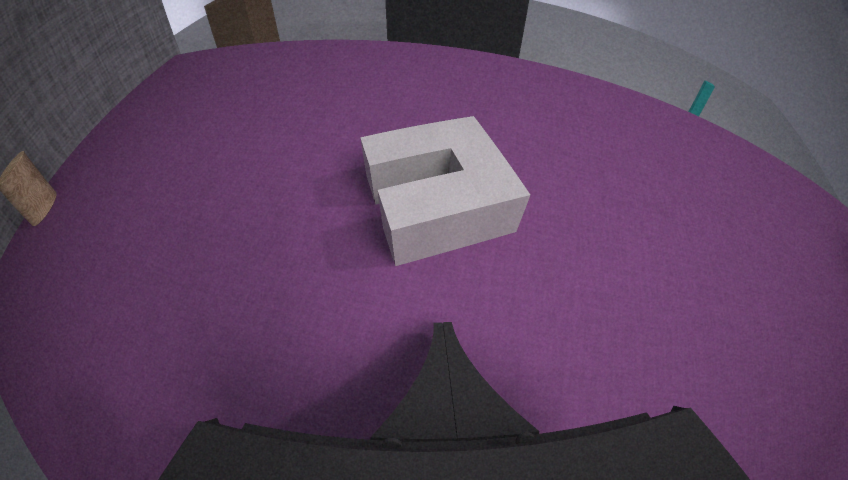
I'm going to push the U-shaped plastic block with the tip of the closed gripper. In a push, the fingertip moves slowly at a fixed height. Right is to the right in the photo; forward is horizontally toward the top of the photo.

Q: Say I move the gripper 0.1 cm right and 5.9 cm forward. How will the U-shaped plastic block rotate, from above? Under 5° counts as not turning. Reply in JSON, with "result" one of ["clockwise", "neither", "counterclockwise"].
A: {"result": "neither"}
